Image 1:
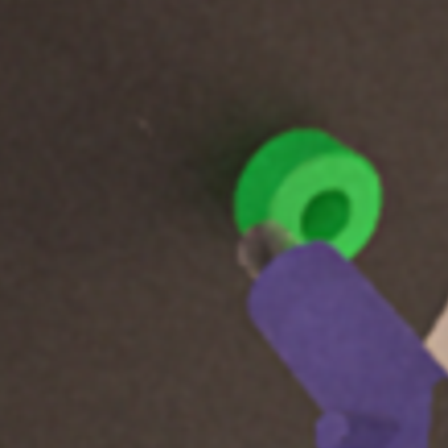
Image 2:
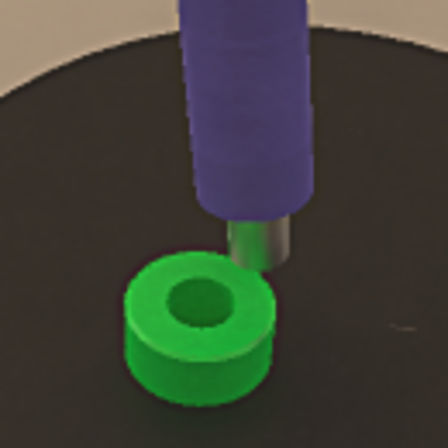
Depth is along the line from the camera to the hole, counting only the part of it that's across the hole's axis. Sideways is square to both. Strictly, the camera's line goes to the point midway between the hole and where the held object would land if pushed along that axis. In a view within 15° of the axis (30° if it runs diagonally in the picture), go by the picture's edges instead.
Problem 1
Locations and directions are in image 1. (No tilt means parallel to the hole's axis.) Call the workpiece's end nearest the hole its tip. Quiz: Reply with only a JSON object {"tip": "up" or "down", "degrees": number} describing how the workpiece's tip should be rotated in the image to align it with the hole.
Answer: {"tip": "down", "degrees": 8.0}
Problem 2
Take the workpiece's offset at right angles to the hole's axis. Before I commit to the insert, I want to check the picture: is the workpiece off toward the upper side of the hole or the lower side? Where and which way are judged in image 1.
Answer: It's off toward the lower side in the picture.
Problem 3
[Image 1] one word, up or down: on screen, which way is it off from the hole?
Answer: down
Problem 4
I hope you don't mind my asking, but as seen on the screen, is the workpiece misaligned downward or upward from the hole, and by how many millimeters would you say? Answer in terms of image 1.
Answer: Downward, 6 mm
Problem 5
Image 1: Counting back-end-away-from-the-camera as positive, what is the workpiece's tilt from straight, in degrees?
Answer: 7.0 degrees
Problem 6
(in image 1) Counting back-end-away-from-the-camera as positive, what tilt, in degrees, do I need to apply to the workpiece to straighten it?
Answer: -7.0 degrees
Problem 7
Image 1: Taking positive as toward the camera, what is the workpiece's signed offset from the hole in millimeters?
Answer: +5 mm
